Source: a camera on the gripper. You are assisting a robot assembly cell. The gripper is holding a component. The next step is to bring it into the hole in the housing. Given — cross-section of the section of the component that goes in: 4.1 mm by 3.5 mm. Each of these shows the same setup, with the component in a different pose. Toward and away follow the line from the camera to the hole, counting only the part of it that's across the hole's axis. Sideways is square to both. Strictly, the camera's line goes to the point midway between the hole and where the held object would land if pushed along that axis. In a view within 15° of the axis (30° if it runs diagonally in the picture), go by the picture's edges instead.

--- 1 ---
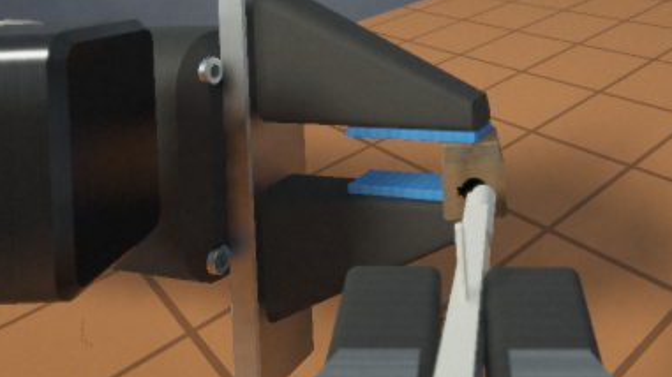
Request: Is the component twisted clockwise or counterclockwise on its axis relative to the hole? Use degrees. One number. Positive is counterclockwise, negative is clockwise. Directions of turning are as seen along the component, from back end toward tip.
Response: 0

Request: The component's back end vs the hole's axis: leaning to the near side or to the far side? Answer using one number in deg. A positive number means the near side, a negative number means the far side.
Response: -8

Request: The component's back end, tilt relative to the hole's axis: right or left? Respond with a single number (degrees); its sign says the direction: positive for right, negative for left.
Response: -6

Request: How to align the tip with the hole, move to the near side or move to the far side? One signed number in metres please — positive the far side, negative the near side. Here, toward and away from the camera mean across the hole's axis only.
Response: 0.0001

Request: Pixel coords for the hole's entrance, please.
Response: (474, 190)

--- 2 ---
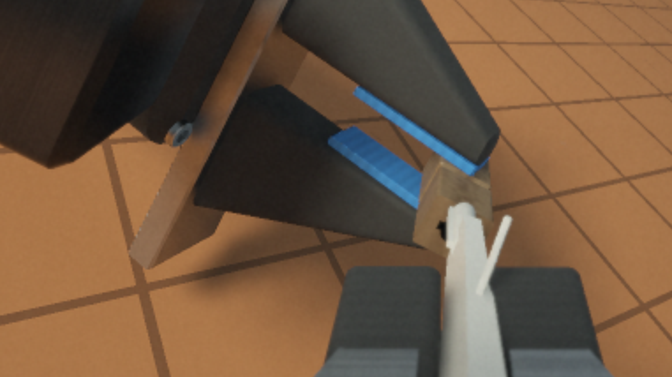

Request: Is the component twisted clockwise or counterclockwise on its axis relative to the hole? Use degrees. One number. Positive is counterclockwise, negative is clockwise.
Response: 8

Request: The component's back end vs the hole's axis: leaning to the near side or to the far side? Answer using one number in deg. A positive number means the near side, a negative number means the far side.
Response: 7

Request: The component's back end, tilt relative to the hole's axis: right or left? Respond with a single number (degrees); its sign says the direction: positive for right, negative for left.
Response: 1

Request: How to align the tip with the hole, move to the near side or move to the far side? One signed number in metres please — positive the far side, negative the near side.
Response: 0.0031

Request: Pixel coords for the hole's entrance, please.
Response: (453, 231)

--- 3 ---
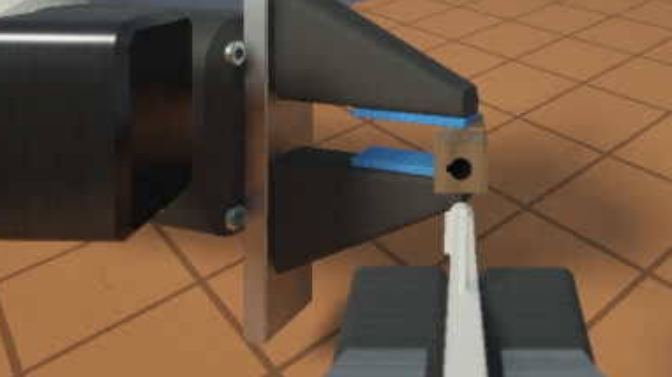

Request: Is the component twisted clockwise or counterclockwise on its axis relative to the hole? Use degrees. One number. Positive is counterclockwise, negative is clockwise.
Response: 0

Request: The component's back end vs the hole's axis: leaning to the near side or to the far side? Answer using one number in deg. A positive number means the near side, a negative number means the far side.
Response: 0

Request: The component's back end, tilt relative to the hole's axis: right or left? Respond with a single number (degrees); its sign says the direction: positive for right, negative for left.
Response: 0

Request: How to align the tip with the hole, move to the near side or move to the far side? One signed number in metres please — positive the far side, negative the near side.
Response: 0.0000

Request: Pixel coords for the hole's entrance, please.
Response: (460, 169)

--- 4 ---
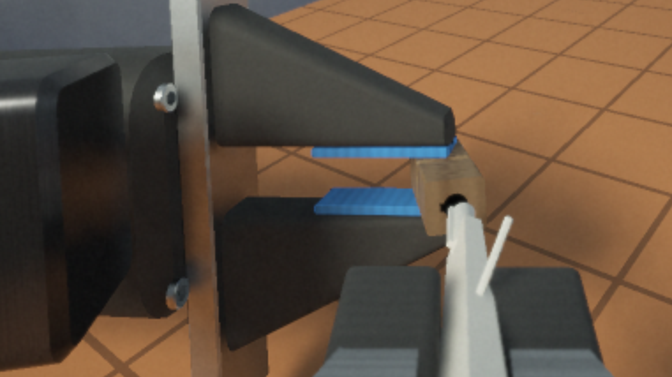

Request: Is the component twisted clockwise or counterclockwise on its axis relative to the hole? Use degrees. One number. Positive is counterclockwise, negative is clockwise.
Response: -24

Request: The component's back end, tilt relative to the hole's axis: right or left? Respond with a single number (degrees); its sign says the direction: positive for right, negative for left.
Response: -10

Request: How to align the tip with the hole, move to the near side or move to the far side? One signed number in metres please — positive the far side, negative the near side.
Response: 0.0011

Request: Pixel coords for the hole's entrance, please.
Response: (455, 206)

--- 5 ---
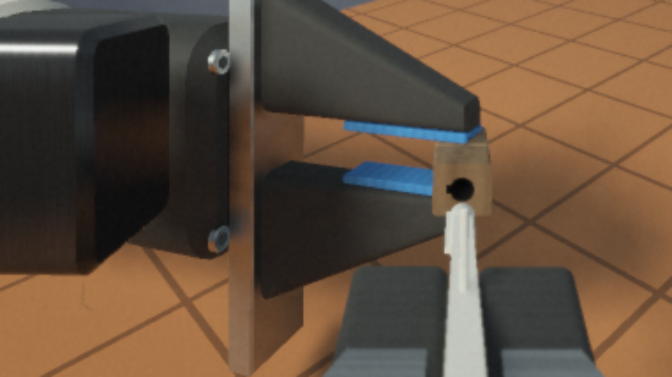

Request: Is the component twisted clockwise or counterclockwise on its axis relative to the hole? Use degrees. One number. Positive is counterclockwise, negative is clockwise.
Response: 0

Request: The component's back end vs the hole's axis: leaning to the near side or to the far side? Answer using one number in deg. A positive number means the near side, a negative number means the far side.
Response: 0

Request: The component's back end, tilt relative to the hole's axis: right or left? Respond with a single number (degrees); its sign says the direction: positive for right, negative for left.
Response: 0

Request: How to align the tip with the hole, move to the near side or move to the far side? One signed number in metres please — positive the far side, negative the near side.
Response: -0.0001

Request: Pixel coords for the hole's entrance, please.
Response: (462, 189)

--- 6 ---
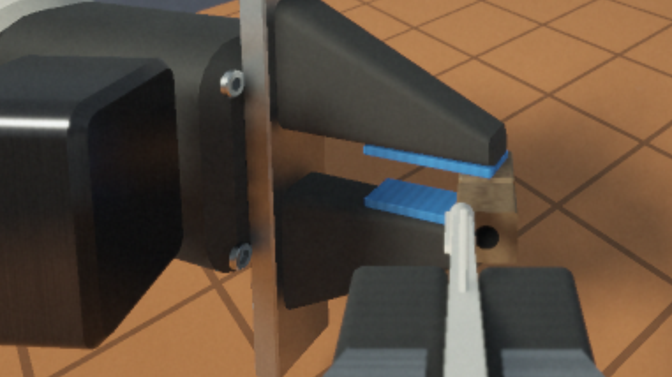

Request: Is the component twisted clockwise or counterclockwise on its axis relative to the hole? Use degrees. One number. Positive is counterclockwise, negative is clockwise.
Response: 0

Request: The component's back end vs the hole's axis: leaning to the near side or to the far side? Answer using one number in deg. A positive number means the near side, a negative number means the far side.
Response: 7

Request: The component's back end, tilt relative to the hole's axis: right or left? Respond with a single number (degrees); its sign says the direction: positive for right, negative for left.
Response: 2

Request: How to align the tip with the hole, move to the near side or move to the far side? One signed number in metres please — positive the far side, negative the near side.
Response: 0.0057

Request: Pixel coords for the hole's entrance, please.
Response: (486, 237)

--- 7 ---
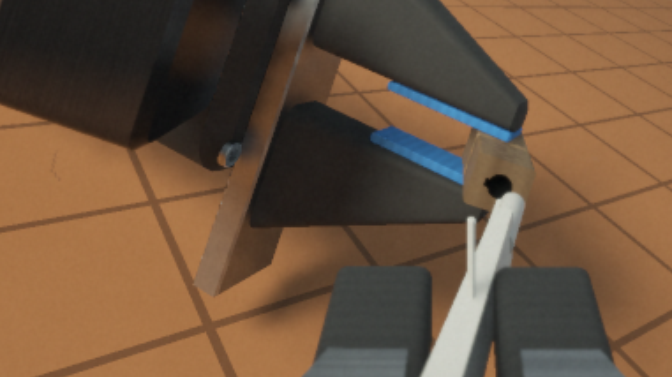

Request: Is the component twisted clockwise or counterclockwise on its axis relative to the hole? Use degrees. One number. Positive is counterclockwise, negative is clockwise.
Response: 19

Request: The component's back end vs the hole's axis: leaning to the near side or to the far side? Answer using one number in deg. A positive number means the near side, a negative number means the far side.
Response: -2

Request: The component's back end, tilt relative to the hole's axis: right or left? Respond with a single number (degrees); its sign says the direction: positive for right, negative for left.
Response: -14

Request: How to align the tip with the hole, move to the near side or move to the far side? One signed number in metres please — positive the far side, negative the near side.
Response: 0.0002

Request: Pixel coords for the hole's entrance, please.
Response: (499, 186)

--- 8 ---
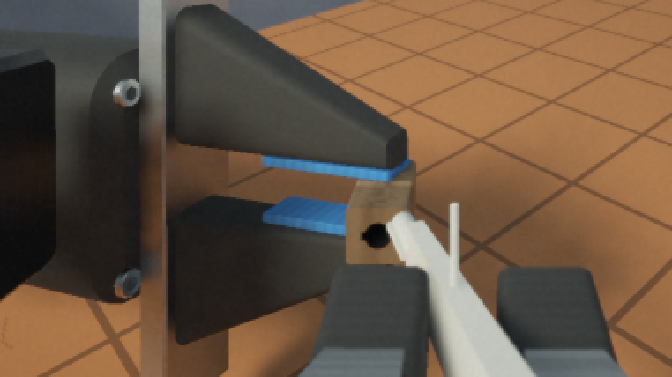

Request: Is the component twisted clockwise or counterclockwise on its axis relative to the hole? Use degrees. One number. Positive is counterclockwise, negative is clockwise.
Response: 0

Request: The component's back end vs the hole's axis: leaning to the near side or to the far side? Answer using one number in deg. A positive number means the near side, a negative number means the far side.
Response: 5

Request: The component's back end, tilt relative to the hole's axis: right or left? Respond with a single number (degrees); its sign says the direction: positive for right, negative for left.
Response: 13

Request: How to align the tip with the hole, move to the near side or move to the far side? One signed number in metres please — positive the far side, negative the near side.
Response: 0.0037

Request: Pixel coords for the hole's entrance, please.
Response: (377, 236)
